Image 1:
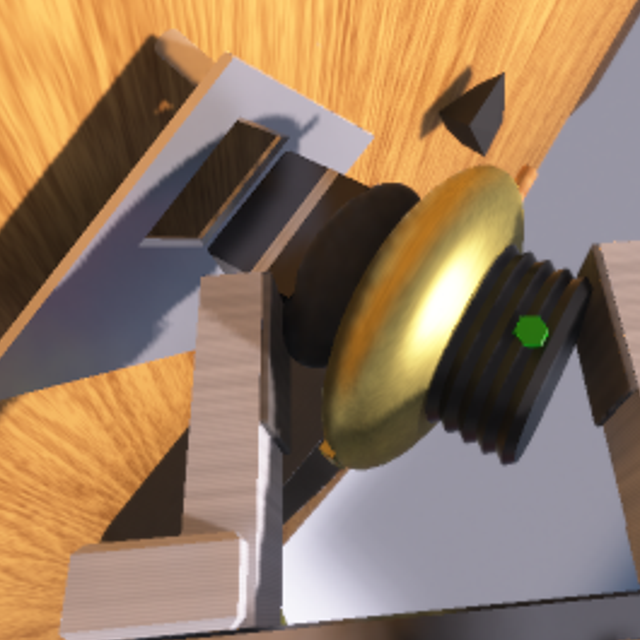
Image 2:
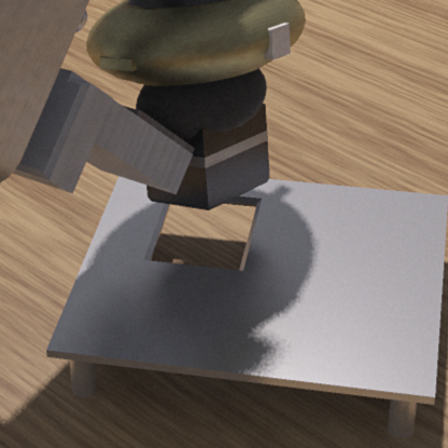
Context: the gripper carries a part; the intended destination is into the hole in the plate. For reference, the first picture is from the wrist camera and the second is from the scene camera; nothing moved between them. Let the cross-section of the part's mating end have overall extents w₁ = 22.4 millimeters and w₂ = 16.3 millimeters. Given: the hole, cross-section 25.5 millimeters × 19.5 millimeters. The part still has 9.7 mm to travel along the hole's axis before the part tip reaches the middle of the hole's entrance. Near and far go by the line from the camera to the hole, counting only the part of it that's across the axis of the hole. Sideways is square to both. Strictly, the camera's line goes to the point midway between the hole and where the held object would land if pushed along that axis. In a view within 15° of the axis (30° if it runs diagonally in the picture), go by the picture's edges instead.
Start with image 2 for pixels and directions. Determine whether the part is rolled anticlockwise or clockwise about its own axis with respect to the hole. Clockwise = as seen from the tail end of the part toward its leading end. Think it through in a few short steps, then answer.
Across its leading end, its midline runs from (181, 187) to (238, 196)
Matched to the hole, that would run from (174, 192) to (245, 191)
So it's rolled about 26° clockwise
Final answer: clockwise

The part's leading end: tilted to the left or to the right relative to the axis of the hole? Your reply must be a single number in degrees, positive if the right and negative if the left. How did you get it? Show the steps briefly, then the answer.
Leading end at (209, 191)
30 mm back along its center line: (199, 54)
If it were straight, that would be at (209, 68)
The difference has a component of 10.5 px to the left
At about 4.87 px/mm, that's 10.5 / 4.87 = 2.2 mm
Its tail end leans asin(2.2 / 30) = 4° that way, so its leading end points to the right
Final answer: 4

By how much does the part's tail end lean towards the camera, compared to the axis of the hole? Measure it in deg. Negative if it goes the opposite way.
-16

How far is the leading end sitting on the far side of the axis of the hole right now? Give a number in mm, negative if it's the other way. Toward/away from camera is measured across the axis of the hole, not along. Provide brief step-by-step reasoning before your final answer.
Image 2: leading end at (209, 191), hole at (204, 228)
Image 1: leading end at (260, 221), hole at (220, 187)
Let g be the gap along the axis, d the offset away from image 2's camera, and s the offset to the right in image 2
s ≈ 1.1 mm
In image 2 it looks 7.9 mm out along the axis: 0.82 g + 0.58 d = 7.9
In image 1 it looks -0.4 mm across the axis (down is positive): -0.9 d - 0.43 s = -0.4
Solving: g = 9.7 mm, d = -0.1 mm
Final answer: -0.1

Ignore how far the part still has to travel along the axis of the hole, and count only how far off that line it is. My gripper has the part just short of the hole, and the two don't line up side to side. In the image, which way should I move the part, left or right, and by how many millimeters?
Left, 1.1 mm

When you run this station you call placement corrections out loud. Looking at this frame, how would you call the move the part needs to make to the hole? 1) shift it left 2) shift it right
1

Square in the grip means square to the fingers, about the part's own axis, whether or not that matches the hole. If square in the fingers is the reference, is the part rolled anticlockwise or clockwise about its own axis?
anticlockwise
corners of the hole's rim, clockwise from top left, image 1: (238, 122), (285, 140), (204, 243), (145, 241)
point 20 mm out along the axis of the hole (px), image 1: (298, 260)
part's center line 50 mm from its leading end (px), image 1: (519, 354)
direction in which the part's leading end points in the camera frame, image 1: [-0.84, -0.36, 0.40]
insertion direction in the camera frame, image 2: [0.03, 0.80, 0.60]
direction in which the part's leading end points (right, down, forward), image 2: [0.09, 0.94, 0.34]
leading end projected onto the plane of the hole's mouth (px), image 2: (209, 228)
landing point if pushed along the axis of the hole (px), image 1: (223, 187)
